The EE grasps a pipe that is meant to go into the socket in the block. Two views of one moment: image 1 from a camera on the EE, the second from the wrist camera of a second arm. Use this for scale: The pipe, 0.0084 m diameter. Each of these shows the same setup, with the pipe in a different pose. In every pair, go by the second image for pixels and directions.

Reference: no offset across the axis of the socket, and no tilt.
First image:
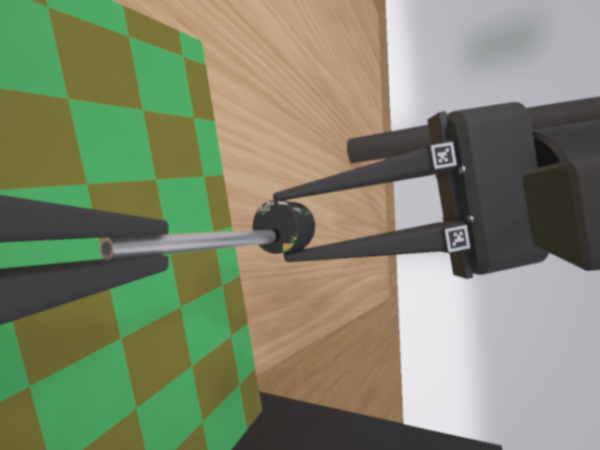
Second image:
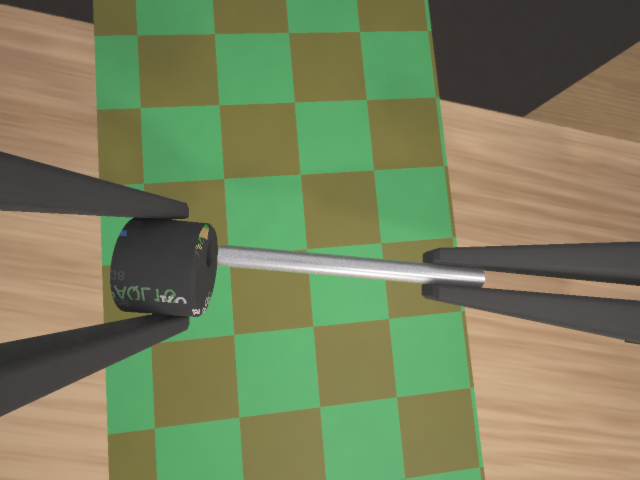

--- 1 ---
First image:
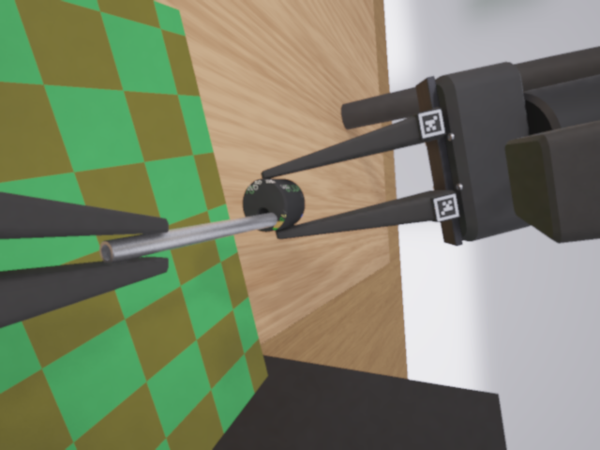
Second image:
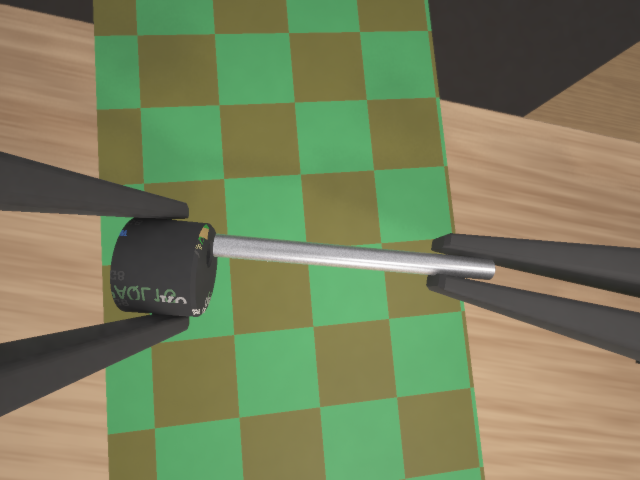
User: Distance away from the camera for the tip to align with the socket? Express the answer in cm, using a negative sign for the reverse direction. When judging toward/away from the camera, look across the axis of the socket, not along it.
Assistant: 0.8
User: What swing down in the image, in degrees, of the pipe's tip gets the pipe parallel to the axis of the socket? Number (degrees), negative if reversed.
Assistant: 0
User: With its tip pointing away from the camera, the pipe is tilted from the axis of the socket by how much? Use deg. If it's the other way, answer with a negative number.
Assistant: -1

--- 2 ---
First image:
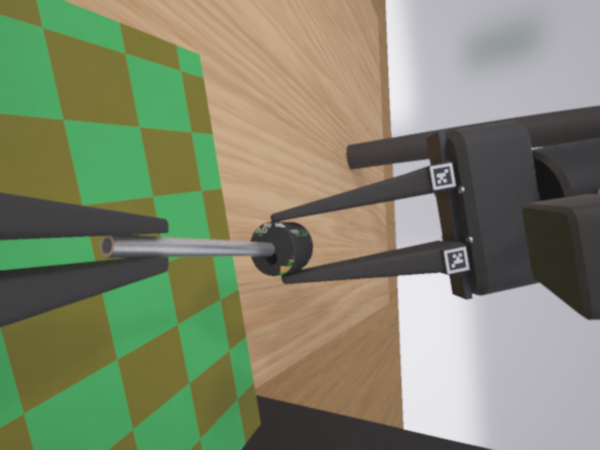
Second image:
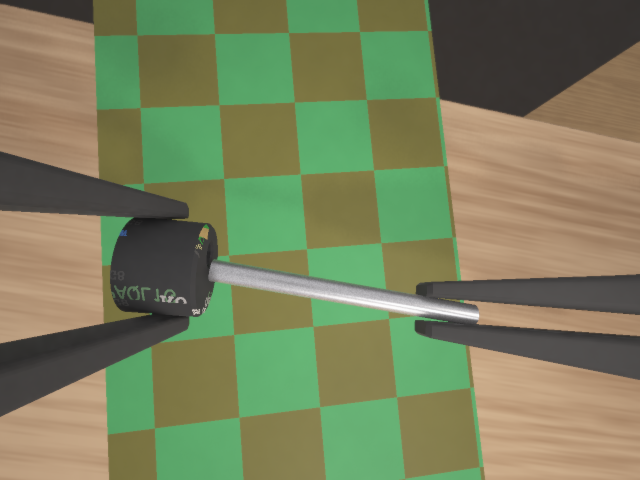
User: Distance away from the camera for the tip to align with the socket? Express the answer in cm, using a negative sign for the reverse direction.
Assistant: 0.0
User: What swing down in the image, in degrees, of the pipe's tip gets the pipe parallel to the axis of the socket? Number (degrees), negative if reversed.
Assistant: 5
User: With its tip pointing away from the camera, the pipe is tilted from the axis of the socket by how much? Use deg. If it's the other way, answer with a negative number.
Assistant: 1

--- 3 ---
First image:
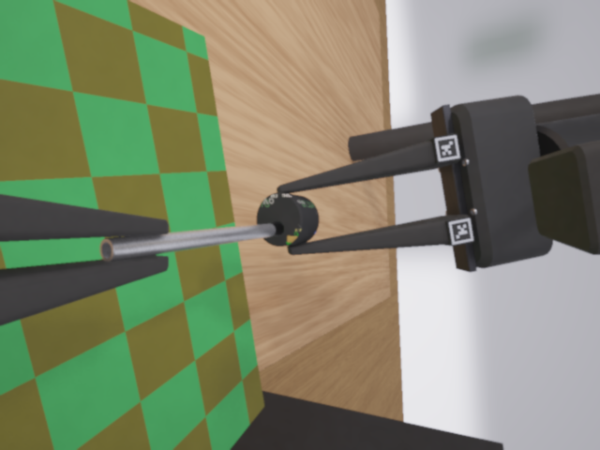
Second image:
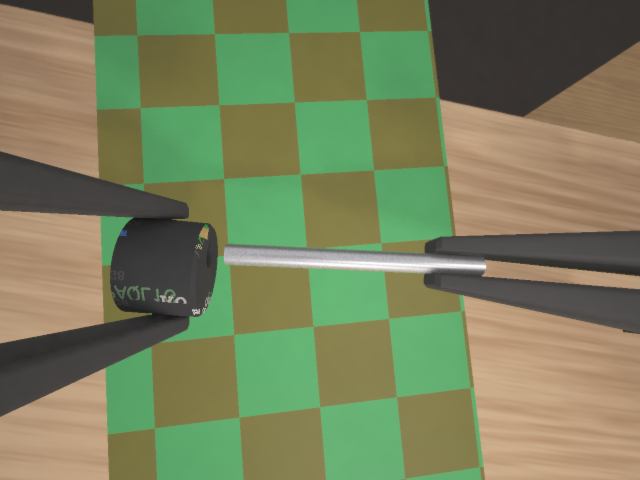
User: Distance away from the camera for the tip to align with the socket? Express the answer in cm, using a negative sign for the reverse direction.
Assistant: -0.2
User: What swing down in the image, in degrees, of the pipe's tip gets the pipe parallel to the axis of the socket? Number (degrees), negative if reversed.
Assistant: -2
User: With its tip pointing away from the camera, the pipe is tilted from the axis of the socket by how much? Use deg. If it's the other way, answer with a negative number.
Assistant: 0

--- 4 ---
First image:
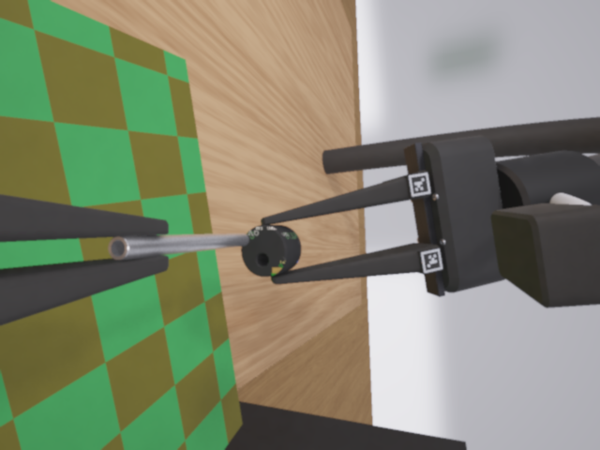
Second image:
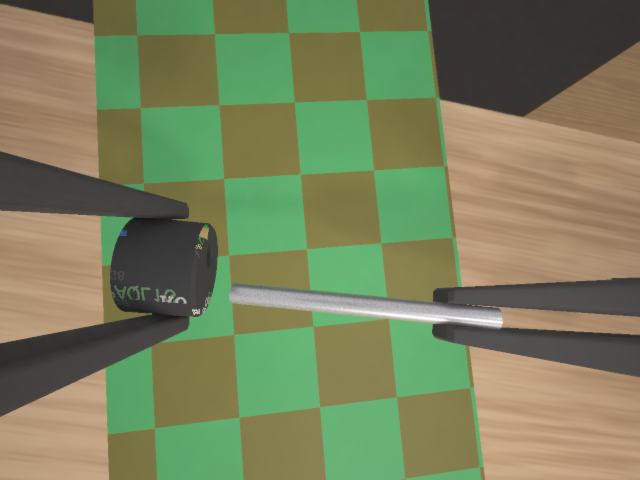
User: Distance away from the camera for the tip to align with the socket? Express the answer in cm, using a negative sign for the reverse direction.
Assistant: -0.9
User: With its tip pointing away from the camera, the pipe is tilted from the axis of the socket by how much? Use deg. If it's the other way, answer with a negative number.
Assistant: 9
